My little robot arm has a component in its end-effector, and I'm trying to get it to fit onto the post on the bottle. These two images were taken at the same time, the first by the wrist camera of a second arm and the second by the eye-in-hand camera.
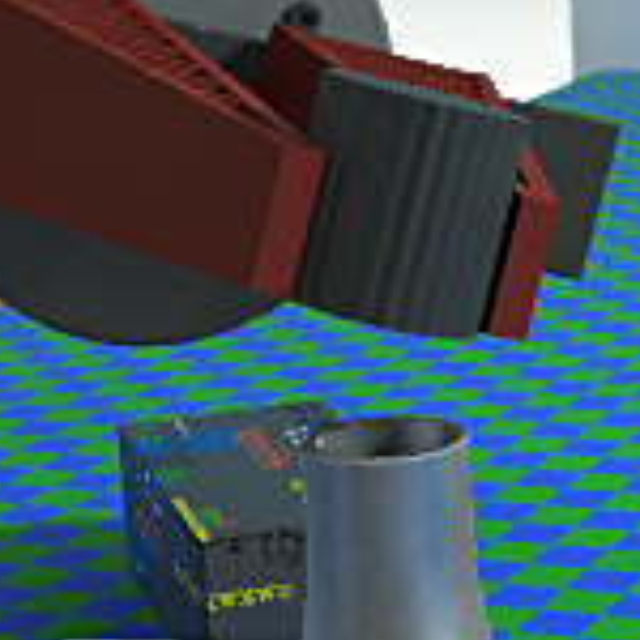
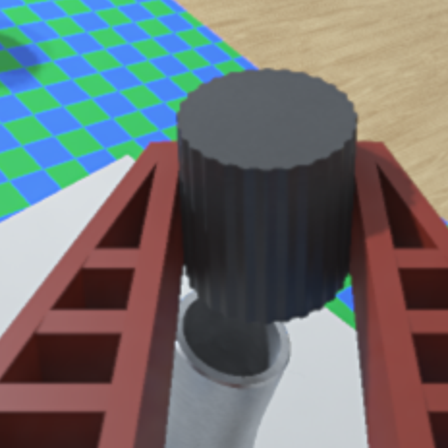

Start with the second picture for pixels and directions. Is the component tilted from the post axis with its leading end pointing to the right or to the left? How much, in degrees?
17° right
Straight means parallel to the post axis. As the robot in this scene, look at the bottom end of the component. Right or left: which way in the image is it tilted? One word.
right
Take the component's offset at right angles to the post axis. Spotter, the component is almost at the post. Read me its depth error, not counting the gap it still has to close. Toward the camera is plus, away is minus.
-0.6 mm
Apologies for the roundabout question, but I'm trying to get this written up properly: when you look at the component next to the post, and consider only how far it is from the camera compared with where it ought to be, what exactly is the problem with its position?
It's too far from the camera
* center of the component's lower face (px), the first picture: (372, 311)
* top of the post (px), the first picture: (384, 437)
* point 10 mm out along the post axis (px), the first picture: (379, 345)
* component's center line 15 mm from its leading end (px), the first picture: (407, 173)
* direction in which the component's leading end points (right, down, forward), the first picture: [-0.25, 0.97, 0.05]
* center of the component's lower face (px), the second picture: (266, 261)
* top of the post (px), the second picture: (232, 332)
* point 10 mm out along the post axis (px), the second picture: (253, 282)
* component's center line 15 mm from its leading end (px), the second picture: (266, 171)
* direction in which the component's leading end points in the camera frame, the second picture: [0.00, 0.89, 0.46]
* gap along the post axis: 1.39 cm
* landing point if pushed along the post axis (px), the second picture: (237, 331)
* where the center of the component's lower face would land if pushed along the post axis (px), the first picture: (379, 439)
